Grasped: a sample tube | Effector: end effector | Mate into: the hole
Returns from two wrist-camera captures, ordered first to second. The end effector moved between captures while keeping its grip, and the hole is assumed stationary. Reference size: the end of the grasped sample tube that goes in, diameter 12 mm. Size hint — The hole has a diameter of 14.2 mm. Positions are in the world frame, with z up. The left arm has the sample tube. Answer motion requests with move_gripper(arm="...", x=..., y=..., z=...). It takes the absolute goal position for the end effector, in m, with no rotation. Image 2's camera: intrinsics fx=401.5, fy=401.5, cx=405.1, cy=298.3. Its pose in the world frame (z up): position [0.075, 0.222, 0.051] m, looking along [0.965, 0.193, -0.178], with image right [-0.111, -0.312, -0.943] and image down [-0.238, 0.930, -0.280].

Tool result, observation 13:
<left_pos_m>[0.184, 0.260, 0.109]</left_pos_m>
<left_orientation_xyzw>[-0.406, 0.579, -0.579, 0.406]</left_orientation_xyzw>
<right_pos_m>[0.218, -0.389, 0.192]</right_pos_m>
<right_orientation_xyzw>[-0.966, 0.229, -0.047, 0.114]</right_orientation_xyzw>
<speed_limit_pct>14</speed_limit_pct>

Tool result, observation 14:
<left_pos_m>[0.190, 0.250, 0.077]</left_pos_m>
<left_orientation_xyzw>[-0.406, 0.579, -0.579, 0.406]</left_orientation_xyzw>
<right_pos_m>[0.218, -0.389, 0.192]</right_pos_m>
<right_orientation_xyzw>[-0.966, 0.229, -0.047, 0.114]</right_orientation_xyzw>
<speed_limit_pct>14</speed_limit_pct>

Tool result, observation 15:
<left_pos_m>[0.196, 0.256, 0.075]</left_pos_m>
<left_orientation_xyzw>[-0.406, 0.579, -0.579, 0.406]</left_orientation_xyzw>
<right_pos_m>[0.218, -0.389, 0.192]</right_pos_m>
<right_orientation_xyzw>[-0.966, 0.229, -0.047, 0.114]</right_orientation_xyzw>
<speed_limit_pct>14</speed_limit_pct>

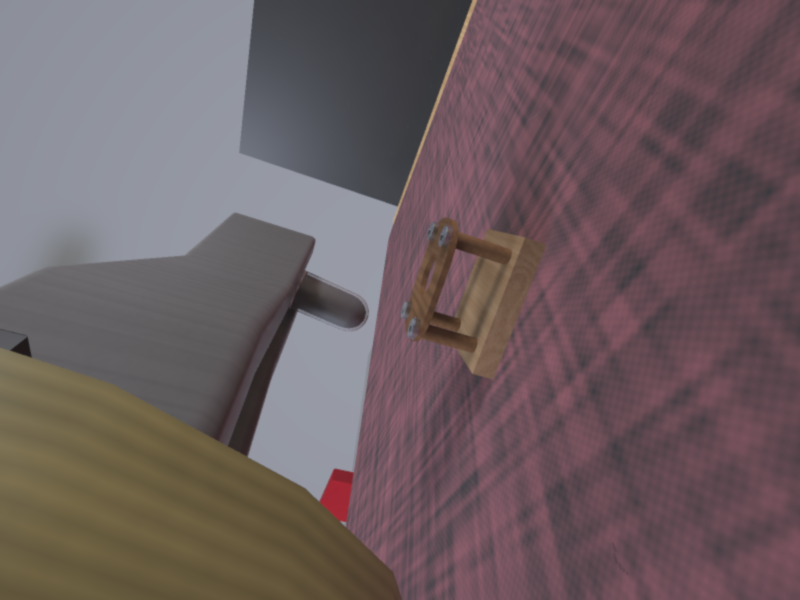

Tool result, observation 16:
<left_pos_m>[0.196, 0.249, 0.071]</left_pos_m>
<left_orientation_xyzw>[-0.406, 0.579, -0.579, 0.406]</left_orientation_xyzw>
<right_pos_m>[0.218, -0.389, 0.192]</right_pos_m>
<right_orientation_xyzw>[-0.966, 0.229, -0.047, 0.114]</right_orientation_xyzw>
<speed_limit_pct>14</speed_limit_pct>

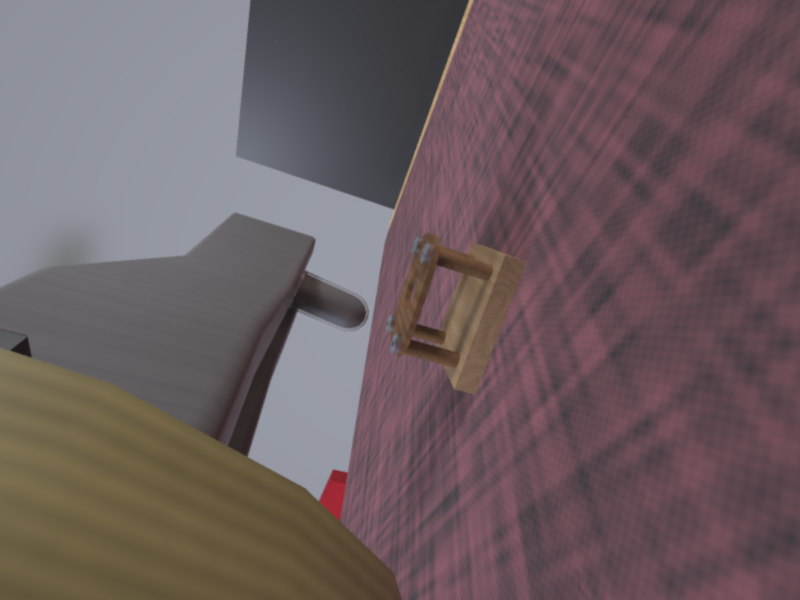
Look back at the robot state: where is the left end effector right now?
[0.196, 0.249, 0.071]

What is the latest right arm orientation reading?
[-0.966, 0.229, -0.047, 0.114]

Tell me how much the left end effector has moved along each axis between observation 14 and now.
[0.006, -0.001, -0.006]
